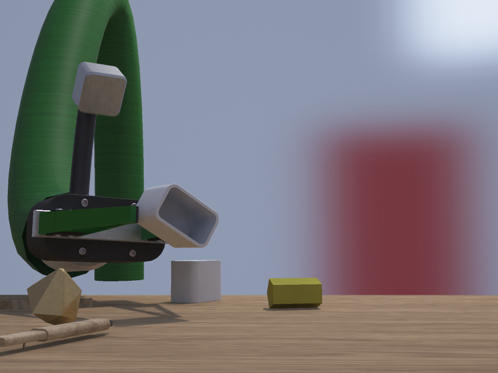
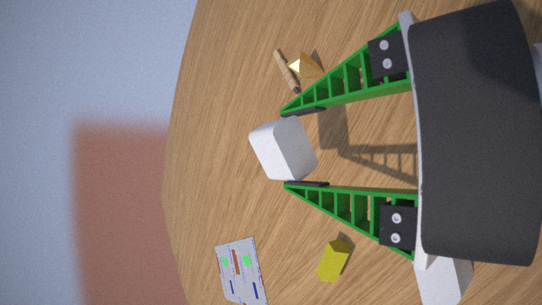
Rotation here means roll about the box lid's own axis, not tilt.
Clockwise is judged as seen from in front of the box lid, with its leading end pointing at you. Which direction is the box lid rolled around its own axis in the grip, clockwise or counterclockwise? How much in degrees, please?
28° clockwise
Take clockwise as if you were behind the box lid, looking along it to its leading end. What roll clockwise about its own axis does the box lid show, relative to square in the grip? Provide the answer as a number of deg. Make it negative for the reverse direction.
-28
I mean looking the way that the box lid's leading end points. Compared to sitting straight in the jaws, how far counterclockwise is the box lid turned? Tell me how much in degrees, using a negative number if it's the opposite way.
28
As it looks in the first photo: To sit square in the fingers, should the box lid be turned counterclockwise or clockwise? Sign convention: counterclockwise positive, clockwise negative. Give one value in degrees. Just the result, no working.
28
